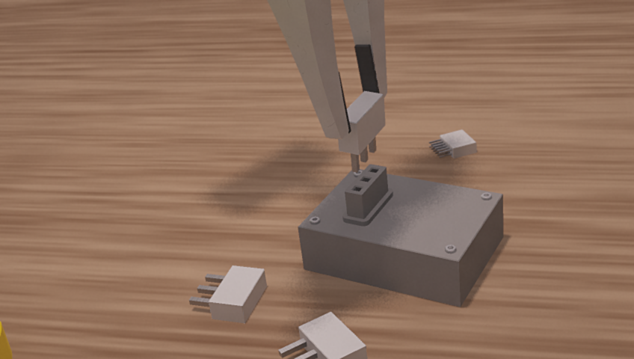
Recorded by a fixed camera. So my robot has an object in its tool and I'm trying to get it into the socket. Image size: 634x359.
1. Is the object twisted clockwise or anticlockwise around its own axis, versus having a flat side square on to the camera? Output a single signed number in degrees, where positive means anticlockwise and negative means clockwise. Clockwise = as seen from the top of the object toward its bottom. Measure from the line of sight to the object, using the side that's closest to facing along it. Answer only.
-28
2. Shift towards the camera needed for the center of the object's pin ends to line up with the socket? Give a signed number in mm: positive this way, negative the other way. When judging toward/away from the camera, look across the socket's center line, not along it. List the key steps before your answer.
Bottom at [364, 160], socket at [365, 179]
Gap along the axis ≈ 9.0 mm
Pushed straight in, it lands at [366, 179]
Its miss has a component of 0.2 px nearer to the camera
Scale that way ≈ 1.2 px/mm
Offset = 0.2 / 1.2 = 0.2 mm
Answer: -0.2
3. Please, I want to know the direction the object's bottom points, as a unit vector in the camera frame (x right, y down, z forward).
[0.09, 0.83, 0.55]
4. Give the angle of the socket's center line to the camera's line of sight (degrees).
60
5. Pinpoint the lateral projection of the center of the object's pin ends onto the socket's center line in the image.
[364, 160]
